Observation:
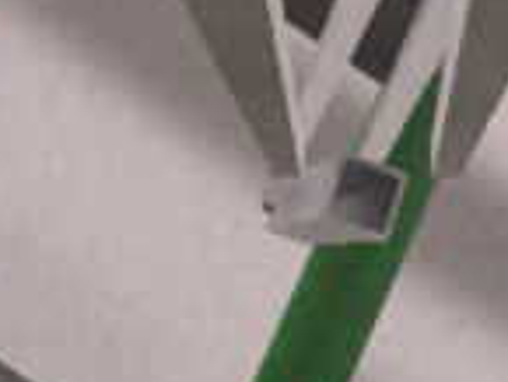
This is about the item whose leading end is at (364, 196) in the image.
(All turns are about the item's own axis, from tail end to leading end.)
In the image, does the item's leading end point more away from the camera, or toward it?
toward

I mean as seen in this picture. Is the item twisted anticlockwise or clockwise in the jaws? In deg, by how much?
11° anticlockwise
